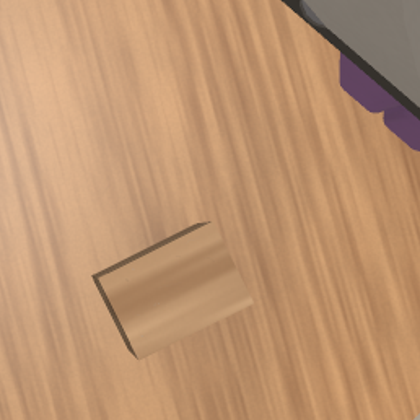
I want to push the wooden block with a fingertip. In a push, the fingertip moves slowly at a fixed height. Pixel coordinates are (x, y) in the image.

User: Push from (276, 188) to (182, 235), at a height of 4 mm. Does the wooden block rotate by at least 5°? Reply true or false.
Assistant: true

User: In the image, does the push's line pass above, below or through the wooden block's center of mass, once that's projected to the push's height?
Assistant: Above it

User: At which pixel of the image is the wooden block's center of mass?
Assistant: (168, 288)
